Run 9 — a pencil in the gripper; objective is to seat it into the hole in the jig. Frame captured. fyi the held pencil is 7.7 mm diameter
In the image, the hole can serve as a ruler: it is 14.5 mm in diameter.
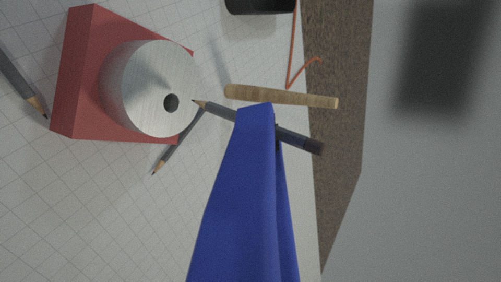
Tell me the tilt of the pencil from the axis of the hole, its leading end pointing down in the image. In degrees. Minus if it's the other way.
-8
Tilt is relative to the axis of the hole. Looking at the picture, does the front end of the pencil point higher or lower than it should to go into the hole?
higher
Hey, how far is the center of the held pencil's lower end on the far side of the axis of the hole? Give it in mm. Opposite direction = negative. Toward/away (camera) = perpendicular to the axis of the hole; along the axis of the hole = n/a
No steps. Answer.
4.6
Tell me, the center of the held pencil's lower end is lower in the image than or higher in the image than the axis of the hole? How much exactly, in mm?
4.8 mm higher
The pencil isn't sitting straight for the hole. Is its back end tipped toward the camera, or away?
Toward
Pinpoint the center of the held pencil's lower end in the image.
(191, 99)
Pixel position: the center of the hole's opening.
(171, 103)
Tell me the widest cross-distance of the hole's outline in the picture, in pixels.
19
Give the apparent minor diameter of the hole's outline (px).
15
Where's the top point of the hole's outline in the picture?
(172, 93)
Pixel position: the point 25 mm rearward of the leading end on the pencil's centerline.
(215, 109)
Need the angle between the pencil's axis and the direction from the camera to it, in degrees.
42
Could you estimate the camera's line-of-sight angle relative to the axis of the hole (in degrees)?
40
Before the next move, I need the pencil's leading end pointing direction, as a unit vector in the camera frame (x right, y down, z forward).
[-0.77, -0.32, 0.54]
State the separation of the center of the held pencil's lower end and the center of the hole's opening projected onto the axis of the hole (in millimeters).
15.6
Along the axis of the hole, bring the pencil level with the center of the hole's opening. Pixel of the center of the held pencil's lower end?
(177, 97)
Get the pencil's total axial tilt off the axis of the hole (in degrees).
9
